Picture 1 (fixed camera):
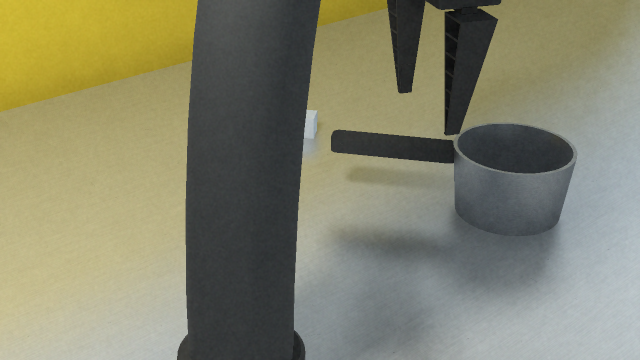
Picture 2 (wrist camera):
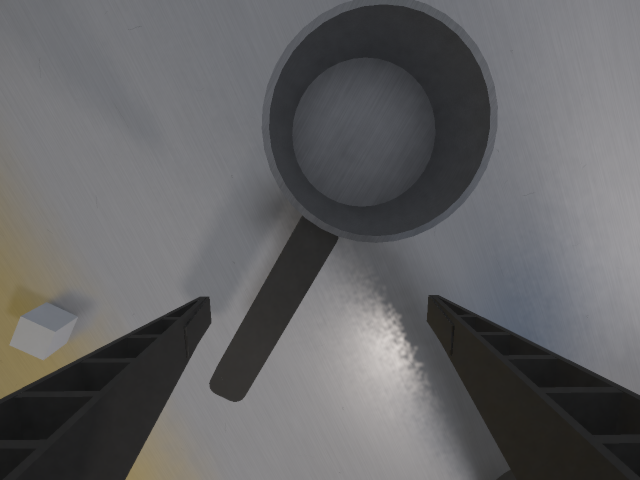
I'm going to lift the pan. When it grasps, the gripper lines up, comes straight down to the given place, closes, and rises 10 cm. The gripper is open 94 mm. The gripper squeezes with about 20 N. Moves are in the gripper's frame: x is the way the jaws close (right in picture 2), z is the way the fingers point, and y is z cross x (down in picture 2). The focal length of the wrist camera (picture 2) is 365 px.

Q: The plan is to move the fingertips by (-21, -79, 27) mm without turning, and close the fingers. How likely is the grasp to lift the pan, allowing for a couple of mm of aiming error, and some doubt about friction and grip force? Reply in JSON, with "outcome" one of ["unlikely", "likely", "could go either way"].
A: {"outcome": "unlikely"}
